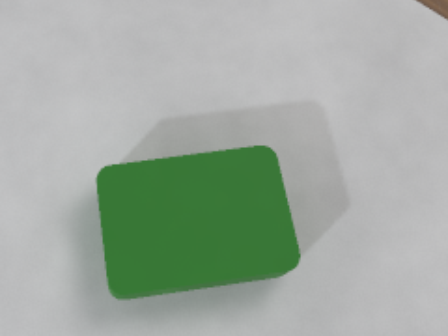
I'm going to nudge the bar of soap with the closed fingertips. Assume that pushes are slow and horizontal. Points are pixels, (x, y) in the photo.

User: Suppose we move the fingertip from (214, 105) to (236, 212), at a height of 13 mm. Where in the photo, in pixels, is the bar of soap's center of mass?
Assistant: (193, 221)

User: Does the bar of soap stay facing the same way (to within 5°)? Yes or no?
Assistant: No
